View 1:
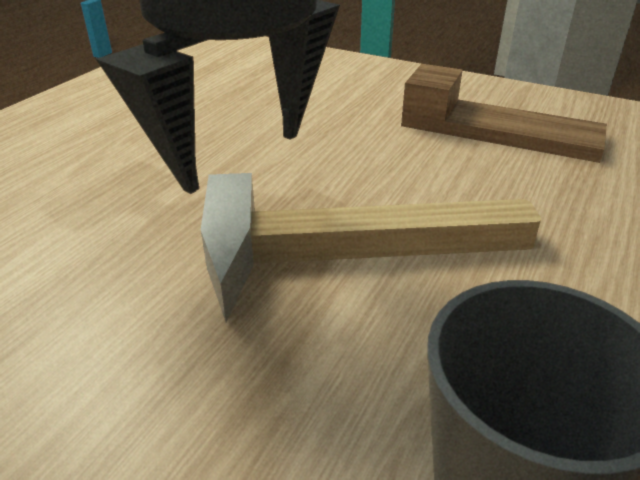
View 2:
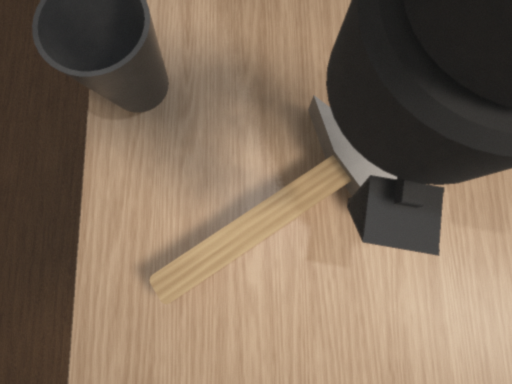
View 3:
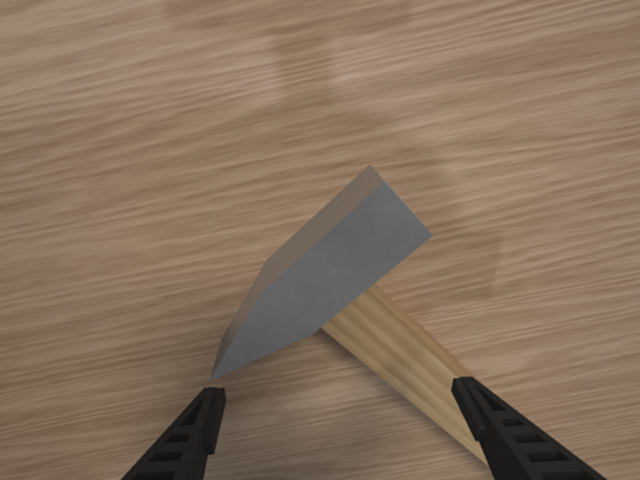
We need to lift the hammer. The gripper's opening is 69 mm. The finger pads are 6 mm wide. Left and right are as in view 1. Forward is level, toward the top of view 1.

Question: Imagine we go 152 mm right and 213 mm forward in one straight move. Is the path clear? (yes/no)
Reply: yes
